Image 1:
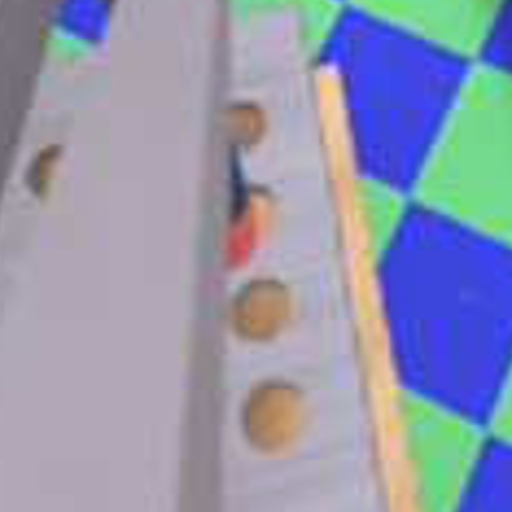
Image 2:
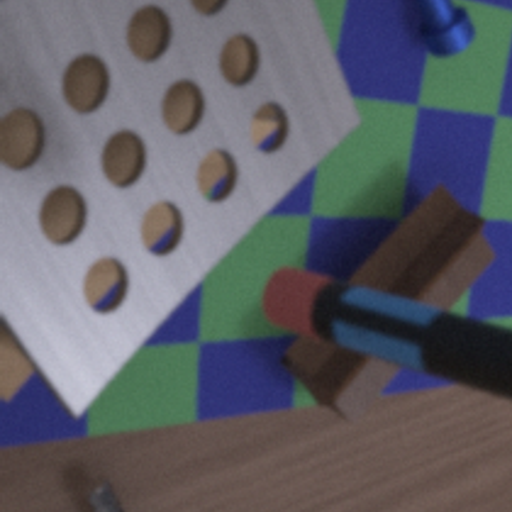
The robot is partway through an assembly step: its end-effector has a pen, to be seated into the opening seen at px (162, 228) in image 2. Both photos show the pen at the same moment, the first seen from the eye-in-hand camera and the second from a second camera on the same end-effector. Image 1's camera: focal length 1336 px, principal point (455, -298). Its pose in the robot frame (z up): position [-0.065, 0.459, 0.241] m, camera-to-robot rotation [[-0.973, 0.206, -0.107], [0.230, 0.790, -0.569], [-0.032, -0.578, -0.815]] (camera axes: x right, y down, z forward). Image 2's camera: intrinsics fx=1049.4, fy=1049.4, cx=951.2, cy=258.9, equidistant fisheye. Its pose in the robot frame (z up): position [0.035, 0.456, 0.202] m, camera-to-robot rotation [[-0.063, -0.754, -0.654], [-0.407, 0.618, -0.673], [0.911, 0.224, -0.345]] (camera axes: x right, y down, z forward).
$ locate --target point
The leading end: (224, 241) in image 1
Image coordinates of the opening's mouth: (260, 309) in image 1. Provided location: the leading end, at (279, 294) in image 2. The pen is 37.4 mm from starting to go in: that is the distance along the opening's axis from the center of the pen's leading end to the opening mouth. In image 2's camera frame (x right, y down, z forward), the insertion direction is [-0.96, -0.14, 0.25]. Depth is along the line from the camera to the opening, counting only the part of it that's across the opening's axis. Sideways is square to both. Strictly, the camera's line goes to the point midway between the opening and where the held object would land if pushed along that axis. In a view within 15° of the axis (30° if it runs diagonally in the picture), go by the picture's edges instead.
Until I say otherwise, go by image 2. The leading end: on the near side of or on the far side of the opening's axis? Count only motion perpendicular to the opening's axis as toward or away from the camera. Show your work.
Image 2: leading end at (279, 294), opening at (162, 228)
Image 1: leading end at (224, 241), opening at (260, 309)
Let g be the gap along the axis, d the offset away from image 2's camera, and s the offset downward in image 2
s ≈ 5.0 mm
In image 2 it looks 18.4 mm out along the axis: 0.54 g + 0.84 d - 0.02 s = 18.4
In image 1 it looks -0.1 mm across the axis (right is positive): 0.94 d + 0.34 s = -0.1
Solving: g = 37.2 mm, d = -1.9 mm
Answer: near side
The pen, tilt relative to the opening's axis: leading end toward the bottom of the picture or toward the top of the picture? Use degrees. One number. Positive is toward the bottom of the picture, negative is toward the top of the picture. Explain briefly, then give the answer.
Leading end at (279, 294)
30 mm back along its center line: (436, 342)
If it were straight, that would be at (428, 334)
The difference has a component of 6.1 px toward the bottom of the picture
At about 8.28 px/mm, that's 6.1 / 8.28 = 0.7 mm
Its rear end leans asin(0.7 / 30) = 1° that way, so its leading end points toward the top of the picture
Answer: -1
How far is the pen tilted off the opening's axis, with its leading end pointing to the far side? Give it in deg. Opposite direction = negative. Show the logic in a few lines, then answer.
Leading end at (279, 294)
30 mm back along its center line: (436, 342)
If it were straight, that would be at (428, 334)
The difference has a component of 10.0 px to the far side
At about 5.35 px/mm, that's 10.0 / 5.35 = 1.9 mm
Its rear end leans asin(1.9 / 30) = 4° that way, so its leading end points to the near side
Answer: -4
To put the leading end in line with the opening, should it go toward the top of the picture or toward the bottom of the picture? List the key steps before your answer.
Leading end at (279, 294), opening at (162, 228)
Gap along the axis ≈ 37.4 mm
Pushed straight in, it lands at (146, 256)
Its miss has a component of 31.2 px toward the bottom of the picture
Scale that way ≈ 6.29 px/mm
Offset = 31.2 / 6.29 = 5.0 mm
Answer: up
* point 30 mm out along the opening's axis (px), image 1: (219, 226)
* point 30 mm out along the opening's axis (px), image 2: (266, 254)
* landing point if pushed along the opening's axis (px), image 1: (276, 344)
